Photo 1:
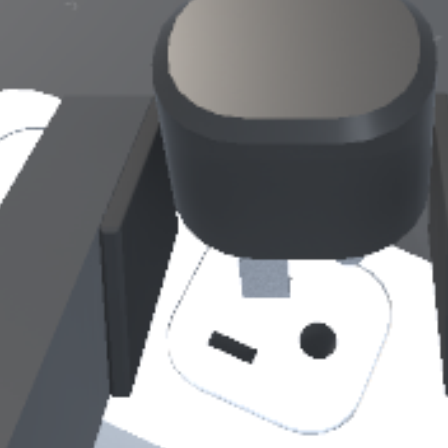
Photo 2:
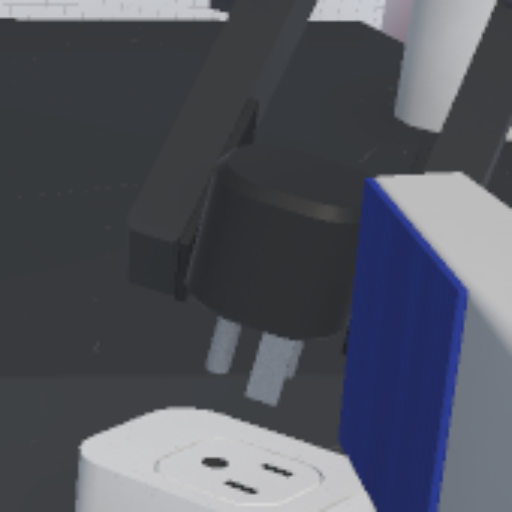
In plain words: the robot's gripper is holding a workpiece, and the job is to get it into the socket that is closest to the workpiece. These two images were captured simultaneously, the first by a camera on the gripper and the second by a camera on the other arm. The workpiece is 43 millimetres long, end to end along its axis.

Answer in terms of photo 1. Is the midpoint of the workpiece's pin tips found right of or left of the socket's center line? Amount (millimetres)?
0.3 mm right
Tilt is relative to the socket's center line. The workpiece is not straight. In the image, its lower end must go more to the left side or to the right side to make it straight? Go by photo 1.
left
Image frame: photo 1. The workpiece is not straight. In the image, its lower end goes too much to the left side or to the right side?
right
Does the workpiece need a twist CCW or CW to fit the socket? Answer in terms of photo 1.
It needs a 21° twist CW.
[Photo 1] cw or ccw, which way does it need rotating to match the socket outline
cw
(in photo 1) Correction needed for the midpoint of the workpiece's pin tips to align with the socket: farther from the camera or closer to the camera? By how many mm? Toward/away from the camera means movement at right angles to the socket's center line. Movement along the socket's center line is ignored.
2.0 mm closer
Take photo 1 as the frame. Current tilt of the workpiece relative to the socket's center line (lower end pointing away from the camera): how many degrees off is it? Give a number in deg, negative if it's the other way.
-4
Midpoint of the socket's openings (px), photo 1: [282, 324]
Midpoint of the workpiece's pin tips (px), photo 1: [306, 253]
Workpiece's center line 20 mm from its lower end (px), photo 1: [301, 166]
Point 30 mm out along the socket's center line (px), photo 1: [309, 235]
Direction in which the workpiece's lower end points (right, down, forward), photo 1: [0.00, 0.68, 0.73]
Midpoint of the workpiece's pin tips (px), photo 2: [244, 378]
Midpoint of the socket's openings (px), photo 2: [238, 471]
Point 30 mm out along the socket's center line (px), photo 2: [256, 331]
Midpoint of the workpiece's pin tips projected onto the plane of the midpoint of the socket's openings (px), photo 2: [232, 473]
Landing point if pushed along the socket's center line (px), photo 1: [287, 312]
